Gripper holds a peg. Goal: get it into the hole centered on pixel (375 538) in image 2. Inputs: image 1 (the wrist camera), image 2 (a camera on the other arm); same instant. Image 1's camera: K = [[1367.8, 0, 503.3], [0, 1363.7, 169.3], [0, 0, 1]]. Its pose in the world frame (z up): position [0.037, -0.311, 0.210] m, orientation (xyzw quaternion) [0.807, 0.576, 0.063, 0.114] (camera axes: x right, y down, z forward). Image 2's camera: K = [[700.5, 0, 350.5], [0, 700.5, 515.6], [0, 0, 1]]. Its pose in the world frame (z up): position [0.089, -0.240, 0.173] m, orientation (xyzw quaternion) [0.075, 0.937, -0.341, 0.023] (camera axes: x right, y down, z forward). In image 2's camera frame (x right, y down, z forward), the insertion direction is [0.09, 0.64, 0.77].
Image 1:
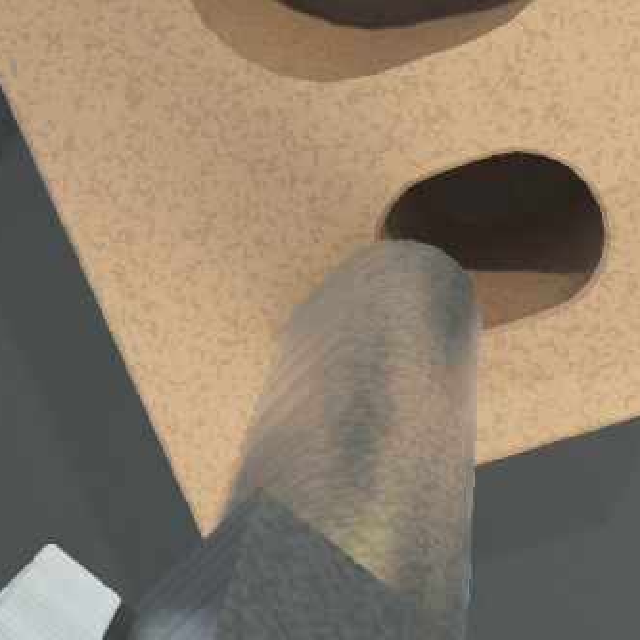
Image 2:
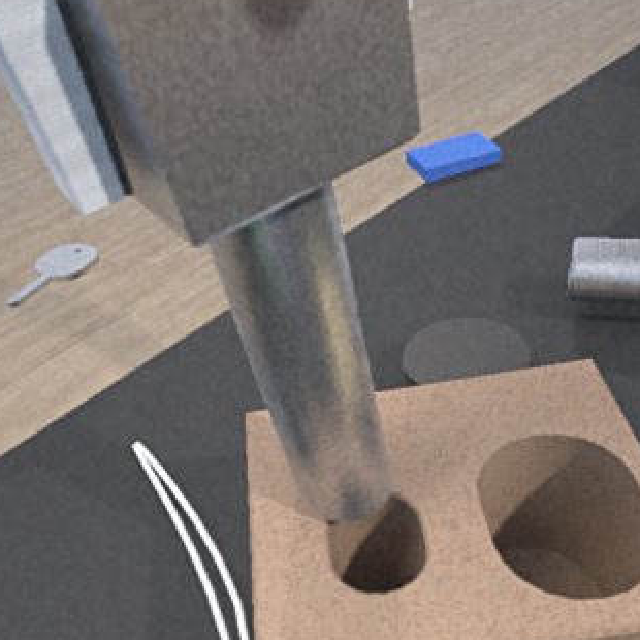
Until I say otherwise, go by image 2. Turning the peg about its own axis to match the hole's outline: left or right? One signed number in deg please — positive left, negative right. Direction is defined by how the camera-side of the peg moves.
27
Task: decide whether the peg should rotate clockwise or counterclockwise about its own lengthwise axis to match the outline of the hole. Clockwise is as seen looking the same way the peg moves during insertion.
clockwise
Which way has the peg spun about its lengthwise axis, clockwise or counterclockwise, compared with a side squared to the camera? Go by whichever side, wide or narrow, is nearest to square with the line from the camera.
counterclockwise
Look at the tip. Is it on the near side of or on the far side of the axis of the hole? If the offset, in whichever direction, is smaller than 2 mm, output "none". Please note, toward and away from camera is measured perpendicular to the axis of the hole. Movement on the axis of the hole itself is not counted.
far side
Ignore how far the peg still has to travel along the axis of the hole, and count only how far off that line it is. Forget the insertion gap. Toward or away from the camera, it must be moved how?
Toward the camera
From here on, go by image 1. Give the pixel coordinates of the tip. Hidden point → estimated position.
(382, 327)
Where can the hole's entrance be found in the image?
(491, 245)
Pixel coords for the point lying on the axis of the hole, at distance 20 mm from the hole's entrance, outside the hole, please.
(483, 302)
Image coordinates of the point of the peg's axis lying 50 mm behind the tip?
(333, 579)
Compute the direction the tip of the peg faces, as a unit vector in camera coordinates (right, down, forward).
[0.00, -0.34, 0.94]
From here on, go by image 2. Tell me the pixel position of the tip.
(343, 483)
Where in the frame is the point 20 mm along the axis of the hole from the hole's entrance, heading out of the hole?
(369, 476)
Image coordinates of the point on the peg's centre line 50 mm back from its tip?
(290, 297)
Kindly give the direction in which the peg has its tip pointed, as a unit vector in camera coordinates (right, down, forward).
[0.18, 0.62, 0.76]
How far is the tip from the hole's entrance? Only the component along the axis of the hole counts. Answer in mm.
2 mm
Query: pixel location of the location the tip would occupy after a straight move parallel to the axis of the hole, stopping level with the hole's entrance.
(344, 489)
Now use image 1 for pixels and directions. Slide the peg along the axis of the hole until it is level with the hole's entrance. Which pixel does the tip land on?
(384, 320)
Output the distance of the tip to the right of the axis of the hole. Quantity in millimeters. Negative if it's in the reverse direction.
-11
